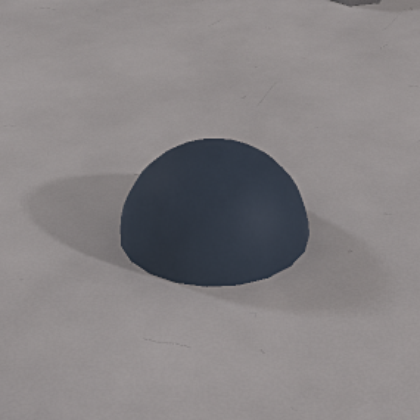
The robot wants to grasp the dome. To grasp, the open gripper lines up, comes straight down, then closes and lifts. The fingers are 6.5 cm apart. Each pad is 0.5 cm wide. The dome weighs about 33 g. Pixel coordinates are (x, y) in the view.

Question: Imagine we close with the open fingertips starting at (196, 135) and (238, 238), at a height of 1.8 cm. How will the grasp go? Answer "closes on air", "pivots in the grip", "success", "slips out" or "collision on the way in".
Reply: slips out
